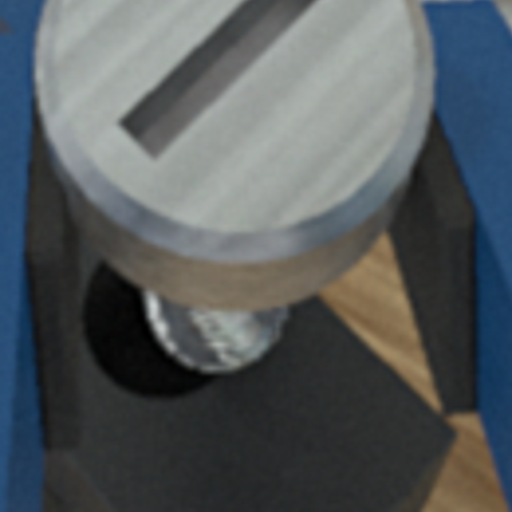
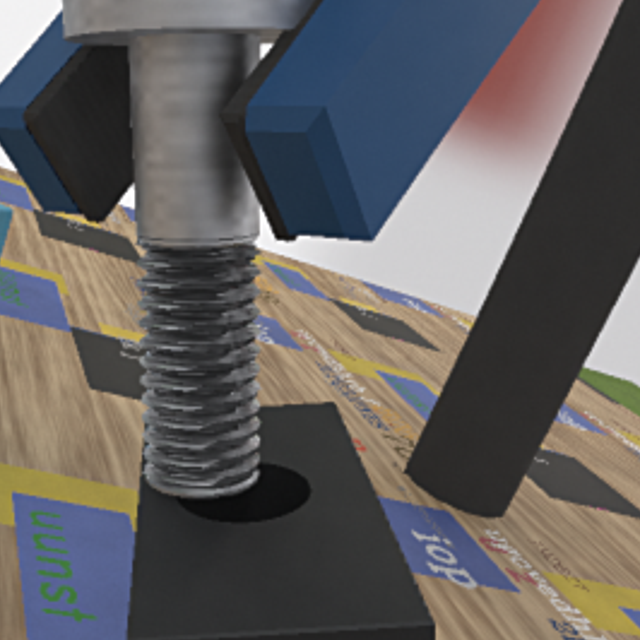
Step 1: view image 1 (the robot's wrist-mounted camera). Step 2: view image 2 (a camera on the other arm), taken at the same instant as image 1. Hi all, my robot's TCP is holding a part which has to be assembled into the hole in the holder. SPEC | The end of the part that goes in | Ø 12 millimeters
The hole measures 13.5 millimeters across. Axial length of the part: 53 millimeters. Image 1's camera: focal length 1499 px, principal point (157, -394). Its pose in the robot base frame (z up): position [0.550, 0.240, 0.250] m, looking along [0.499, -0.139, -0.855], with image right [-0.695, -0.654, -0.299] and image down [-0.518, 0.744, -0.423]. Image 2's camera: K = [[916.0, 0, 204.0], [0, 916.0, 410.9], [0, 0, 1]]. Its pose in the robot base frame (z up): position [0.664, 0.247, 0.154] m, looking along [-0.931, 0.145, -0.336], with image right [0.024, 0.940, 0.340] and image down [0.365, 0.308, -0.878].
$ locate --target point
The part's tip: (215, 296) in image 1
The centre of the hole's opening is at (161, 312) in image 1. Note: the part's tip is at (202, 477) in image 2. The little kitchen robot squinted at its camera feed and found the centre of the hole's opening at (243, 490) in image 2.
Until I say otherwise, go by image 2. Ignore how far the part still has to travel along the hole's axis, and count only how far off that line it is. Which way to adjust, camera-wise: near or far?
Near.
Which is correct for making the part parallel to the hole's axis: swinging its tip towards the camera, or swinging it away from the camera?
away
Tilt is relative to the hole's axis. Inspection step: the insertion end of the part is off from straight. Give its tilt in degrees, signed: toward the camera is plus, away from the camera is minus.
3.3°
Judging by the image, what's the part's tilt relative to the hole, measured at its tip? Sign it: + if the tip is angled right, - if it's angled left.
-2.1°
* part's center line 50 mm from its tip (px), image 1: (233, 64)
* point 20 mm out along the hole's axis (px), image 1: (156, 222)
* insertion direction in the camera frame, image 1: [0.02, 0.68, 0.73]
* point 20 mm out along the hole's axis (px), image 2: (235, 295)
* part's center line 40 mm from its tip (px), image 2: (194, 59)
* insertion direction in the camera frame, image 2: [0.05, 0.93, 0.37]
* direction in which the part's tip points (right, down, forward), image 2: [0.02, 0.95, 0.31]
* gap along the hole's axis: 0.5 mm
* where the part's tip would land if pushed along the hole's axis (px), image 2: (202, 482)
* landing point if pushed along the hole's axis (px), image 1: (215, 298)
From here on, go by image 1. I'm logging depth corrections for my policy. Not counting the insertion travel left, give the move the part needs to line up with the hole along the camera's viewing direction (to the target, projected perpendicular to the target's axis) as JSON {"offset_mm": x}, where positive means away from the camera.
{"offset_mm": -1.1}
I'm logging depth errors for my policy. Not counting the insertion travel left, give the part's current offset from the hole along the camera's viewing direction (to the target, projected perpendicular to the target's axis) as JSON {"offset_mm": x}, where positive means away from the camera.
{"offset_mm": 1.1}
